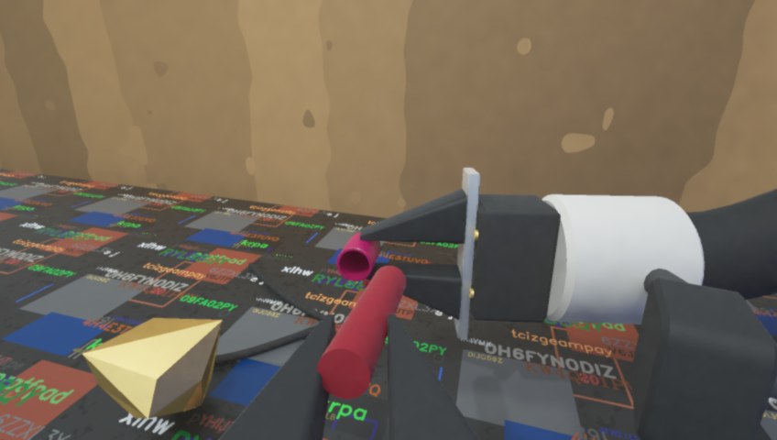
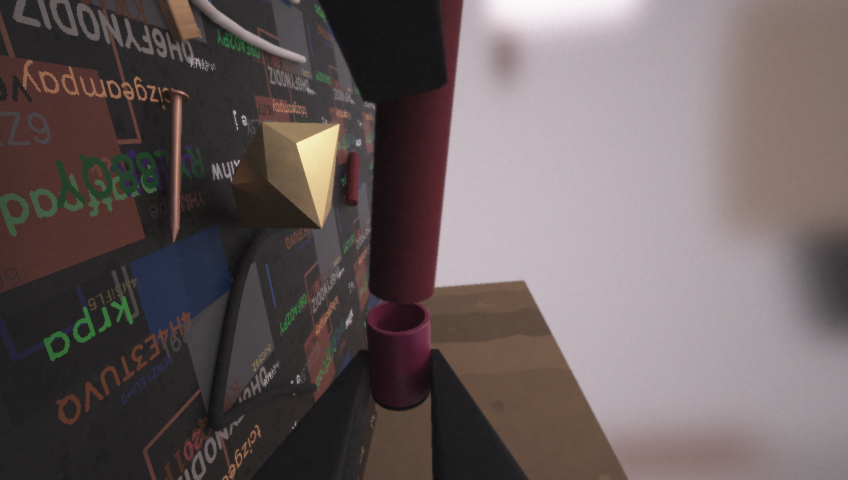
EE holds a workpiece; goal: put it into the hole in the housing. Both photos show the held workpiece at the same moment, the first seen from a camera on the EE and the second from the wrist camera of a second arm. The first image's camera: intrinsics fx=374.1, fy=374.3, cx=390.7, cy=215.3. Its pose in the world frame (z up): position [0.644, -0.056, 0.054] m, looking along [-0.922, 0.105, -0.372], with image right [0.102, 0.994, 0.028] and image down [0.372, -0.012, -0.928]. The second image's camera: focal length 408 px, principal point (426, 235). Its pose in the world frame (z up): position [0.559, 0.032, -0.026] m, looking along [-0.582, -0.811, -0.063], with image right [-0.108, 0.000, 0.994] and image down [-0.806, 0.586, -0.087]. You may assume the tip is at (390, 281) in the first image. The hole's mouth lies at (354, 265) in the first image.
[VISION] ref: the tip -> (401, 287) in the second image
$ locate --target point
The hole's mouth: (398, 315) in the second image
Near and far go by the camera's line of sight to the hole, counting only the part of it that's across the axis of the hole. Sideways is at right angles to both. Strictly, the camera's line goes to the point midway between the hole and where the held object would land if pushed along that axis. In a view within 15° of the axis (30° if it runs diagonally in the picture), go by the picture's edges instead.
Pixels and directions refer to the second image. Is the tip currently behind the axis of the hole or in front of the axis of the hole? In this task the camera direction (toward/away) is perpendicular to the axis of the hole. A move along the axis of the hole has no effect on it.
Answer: In front
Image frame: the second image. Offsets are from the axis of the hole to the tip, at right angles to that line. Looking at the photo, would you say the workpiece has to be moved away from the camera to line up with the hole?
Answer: Yes
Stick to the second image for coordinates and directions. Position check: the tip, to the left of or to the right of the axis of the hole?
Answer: Right
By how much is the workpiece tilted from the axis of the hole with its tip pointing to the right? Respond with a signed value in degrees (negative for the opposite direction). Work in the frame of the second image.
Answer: -5
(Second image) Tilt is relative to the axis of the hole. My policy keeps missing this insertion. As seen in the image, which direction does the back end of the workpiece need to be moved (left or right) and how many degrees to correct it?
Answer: Left, 5 degrees
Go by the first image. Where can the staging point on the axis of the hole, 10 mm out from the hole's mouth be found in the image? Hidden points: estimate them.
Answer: (349, 272)
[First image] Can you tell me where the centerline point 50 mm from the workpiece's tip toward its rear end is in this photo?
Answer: (363, 333)
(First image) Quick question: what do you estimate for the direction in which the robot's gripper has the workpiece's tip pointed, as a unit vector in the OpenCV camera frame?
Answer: [0.17, -0.18, 0.97]
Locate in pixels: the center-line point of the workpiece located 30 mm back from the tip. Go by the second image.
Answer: (410, 158)
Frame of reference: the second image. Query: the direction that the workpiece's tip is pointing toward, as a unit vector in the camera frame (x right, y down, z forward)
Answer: [-0.08, 0.94, 0.34]
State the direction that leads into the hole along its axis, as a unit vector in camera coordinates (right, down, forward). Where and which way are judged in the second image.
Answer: [0.01, 0.93, 0.38]
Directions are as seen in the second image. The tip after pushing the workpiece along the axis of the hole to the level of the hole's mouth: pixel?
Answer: (404, 364)
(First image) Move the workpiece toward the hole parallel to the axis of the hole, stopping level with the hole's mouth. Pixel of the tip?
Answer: (395, 262)
